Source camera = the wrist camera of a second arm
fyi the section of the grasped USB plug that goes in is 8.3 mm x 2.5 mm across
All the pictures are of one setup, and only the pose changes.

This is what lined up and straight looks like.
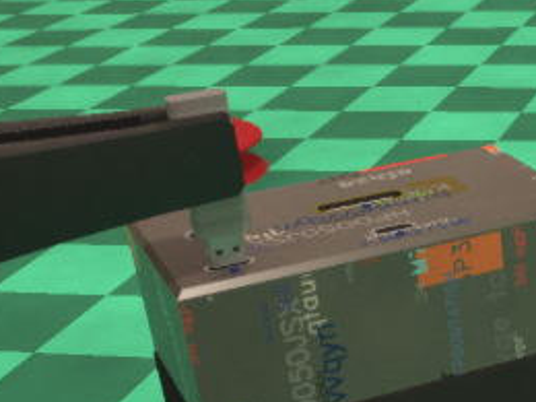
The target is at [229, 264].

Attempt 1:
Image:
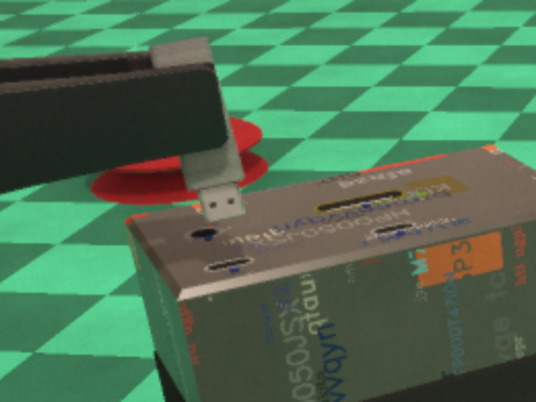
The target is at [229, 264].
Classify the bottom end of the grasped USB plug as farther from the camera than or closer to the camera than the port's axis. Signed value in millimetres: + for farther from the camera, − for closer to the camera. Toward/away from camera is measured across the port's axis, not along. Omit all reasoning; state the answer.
-1.2

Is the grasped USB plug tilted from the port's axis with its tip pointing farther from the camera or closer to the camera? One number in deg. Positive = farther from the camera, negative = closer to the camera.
-18

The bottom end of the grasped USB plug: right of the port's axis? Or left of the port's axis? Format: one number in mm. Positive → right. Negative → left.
+1.2

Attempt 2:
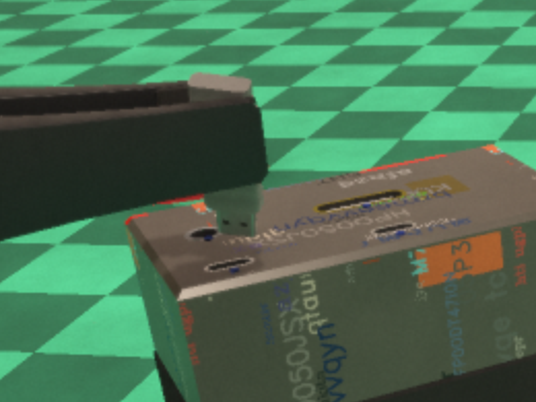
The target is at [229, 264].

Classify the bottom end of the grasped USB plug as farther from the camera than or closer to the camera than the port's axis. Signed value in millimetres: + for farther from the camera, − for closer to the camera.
+3.5

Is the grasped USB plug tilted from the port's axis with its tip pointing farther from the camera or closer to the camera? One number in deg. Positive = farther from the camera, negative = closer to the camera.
+18

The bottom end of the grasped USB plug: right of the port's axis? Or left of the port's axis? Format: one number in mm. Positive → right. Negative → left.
+3.0

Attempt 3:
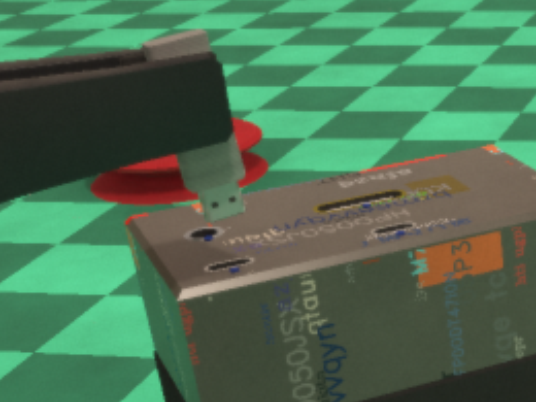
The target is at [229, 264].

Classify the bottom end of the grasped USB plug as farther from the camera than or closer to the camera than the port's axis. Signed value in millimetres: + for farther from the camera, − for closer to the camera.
-8.2

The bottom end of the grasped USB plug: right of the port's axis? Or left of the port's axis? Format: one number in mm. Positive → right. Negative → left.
+1.2

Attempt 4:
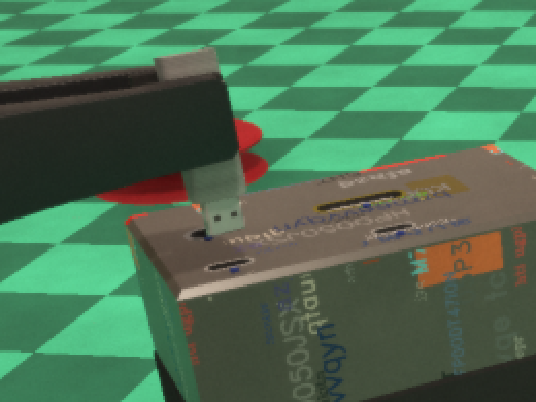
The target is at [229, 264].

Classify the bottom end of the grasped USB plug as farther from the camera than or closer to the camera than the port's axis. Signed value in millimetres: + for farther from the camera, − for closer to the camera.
-3.7

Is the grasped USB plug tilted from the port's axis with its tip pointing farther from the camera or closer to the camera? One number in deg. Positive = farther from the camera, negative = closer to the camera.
-9

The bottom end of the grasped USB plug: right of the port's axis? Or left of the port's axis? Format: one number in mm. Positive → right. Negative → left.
+0.8

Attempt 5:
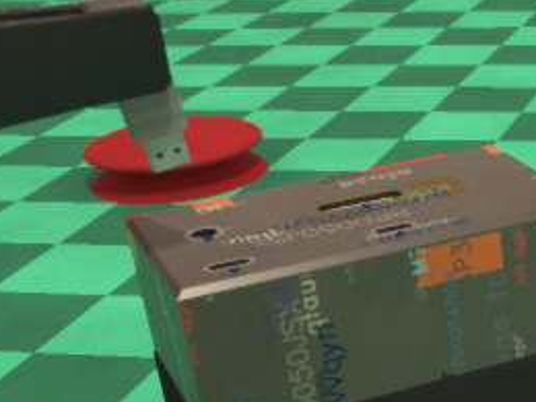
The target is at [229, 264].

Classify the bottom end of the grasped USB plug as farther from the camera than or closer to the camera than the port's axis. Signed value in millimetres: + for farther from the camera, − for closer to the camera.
+9.1

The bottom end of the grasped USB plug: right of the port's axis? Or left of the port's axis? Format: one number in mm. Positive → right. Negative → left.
-7.2

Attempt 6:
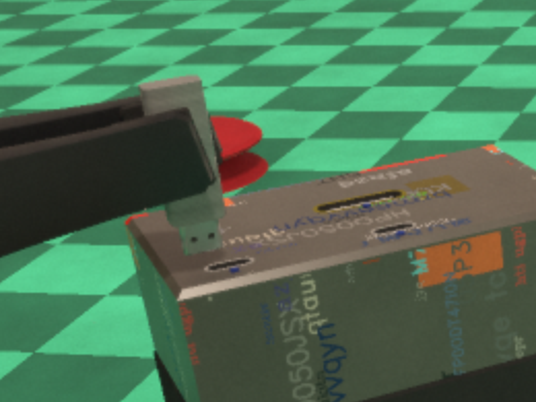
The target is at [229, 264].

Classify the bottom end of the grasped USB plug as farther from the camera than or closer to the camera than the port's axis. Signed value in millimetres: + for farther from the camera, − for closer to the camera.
+2.6

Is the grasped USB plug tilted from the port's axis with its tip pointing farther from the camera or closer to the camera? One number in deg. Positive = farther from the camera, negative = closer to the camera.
+3

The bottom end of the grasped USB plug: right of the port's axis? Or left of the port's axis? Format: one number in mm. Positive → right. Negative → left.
-4.5

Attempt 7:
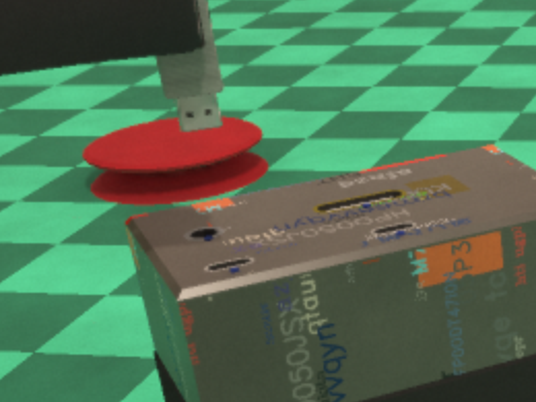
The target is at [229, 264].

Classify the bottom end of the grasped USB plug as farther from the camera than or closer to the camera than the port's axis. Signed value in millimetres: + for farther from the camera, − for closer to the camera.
+4.7

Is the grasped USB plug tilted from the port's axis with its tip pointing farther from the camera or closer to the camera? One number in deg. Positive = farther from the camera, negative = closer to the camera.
-3
